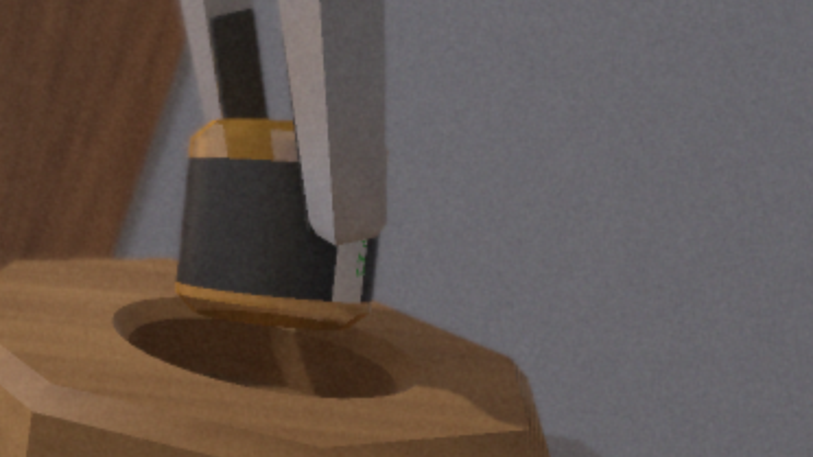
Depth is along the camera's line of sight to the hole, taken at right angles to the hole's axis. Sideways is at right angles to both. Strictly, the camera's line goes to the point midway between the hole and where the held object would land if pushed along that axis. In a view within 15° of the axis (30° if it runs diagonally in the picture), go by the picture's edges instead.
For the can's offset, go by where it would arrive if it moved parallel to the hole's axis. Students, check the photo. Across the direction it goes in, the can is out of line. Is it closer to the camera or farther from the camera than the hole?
Farther
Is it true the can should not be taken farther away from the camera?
Yes
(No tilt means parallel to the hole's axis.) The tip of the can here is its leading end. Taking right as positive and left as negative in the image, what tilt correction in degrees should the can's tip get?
-4°
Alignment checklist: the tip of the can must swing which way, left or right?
left
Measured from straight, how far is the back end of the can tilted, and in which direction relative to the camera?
10°, away from the camera
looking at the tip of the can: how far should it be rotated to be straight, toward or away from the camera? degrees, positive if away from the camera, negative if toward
+10°
